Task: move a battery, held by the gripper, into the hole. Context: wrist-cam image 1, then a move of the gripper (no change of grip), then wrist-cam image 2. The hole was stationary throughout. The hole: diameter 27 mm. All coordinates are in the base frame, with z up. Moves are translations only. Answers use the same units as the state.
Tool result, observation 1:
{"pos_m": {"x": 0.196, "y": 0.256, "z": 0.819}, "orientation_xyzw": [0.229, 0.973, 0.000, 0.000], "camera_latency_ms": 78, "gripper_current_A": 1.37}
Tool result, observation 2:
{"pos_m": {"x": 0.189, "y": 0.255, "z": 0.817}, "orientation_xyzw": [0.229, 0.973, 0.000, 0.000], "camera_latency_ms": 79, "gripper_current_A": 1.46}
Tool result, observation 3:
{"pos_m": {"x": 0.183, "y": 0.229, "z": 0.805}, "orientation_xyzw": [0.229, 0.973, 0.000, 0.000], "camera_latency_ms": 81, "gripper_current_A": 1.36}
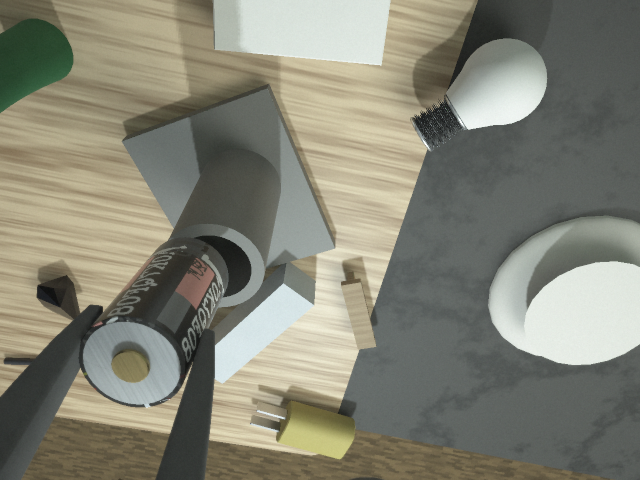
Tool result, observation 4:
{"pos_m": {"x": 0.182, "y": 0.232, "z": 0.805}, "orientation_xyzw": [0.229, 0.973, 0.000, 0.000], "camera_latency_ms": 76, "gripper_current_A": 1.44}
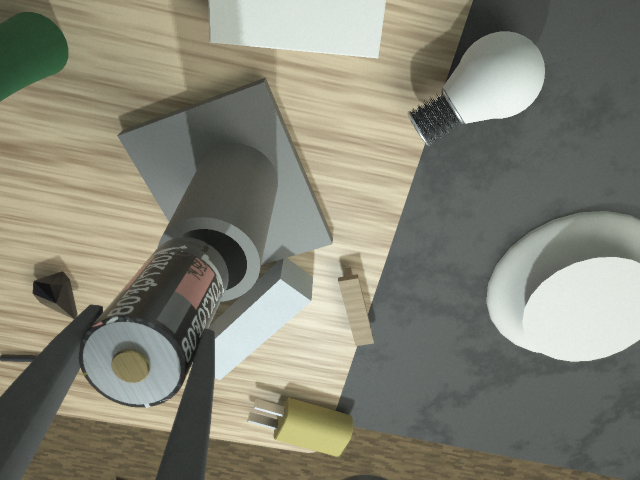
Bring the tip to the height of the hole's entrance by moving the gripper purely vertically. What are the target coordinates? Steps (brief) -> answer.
Now at {"x": 0.182, "y": 0.232, "z": 0.805}
Move by {"x": 0.000, "y": 0.000, "z": -0.013}
x: 0.182 + 0.000 = 0.182
y: 0.232 + 0.000 = 0.232
z: 0.805 - 0.013 = 0.792
Answer: {"x": 0.182, "y": 0.232, "z": 0.792}
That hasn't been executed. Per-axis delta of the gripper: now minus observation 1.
{"x": -0.014, "y": -0.024, "z": -0.014}
